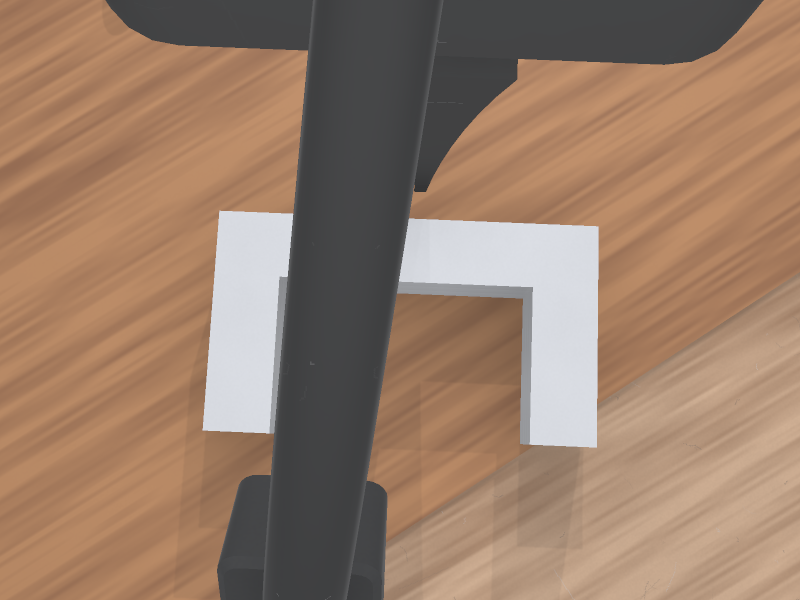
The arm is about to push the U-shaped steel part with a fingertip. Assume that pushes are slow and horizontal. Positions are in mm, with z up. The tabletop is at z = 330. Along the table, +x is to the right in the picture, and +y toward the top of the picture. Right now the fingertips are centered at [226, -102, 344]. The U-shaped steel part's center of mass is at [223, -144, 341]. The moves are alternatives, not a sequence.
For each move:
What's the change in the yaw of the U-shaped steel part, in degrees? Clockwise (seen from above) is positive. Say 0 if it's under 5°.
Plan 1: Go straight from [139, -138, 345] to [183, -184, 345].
-21
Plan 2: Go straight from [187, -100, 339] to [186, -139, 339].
-18
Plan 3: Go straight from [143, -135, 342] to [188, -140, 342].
0
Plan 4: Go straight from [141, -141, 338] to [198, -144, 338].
0
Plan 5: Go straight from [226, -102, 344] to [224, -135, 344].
0
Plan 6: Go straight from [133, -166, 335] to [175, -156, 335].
0
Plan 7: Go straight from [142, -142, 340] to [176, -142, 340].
0
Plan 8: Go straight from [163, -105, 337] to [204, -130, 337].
-11
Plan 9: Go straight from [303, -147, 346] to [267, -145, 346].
0
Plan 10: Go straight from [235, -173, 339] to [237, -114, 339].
-16
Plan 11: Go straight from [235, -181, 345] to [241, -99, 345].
-25
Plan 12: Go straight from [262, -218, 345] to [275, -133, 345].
-36
